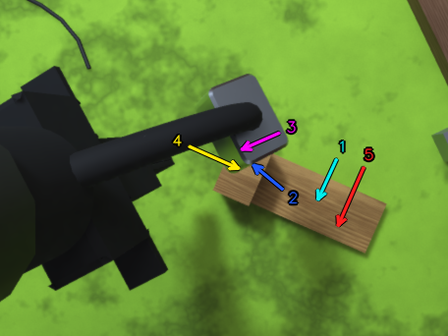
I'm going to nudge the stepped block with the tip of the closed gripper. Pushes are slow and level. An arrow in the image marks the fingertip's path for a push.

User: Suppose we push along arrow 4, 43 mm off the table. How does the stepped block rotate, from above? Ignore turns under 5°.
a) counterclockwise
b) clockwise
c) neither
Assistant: c
